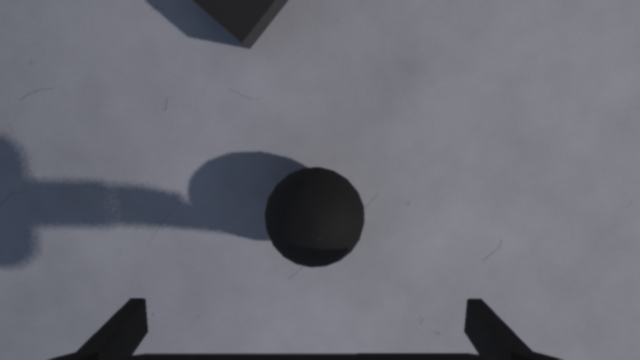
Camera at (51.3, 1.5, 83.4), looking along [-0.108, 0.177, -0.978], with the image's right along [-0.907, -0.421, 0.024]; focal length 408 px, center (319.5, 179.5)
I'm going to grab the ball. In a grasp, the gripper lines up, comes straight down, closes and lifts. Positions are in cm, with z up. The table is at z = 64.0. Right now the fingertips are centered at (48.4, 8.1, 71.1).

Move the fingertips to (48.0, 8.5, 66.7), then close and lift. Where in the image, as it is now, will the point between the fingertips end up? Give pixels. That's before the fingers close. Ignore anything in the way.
(312, 273)

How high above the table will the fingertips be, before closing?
2.7 cm

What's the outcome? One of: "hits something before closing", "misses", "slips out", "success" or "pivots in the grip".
slips out
